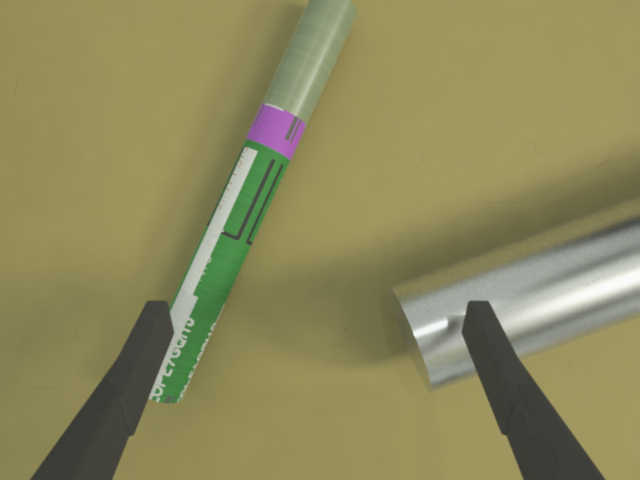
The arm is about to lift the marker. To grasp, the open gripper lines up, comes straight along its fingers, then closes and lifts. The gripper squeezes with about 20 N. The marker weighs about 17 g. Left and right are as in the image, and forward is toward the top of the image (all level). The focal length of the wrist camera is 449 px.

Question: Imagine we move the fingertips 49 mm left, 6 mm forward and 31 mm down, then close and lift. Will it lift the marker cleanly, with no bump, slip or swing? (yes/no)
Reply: no

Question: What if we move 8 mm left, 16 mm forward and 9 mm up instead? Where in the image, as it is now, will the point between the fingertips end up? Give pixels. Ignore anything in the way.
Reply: (282, 253)

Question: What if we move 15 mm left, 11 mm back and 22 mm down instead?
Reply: (266, 340)
